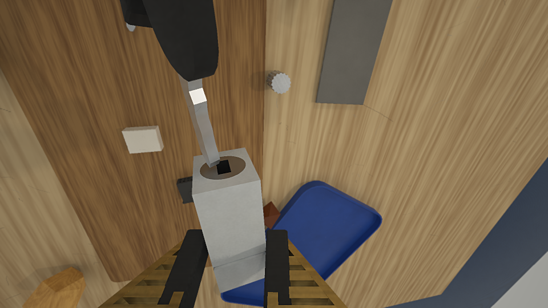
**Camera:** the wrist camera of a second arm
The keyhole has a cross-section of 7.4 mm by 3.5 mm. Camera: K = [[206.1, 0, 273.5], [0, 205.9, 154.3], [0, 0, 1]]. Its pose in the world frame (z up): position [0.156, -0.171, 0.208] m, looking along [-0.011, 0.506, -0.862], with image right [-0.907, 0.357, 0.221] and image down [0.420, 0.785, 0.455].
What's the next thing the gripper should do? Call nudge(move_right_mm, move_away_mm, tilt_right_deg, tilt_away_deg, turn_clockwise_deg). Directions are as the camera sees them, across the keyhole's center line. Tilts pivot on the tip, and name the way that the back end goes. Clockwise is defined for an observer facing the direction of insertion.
nudge(2.6, -0.9, 1, 17, 19)
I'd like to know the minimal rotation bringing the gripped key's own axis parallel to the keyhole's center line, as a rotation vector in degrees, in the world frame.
[16, -6, 0]
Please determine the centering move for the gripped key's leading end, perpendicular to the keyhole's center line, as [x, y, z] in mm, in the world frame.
[-2.5, 0.9, 0.6]
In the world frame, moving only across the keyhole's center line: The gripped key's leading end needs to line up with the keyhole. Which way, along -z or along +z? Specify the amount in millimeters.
+z, 0.6 mm
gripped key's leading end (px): (212, 163)
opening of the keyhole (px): (223, 166)
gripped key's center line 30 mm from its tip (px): (183, 47)
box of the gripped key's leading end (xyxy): [206, 159, 219, 167]
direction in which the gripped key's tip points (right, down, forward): [-0.03, 0.71, 0.70]
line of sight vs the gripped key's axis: 44.7 degrees
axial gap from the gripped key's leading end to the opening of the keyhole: 1.2 mm
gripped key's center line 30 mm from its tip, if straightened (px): (187, 40)
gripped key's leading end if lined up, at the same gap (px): (222, 163)
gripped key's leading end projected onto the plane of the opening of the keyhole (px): (213, 167)
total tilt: 17.3 degrees
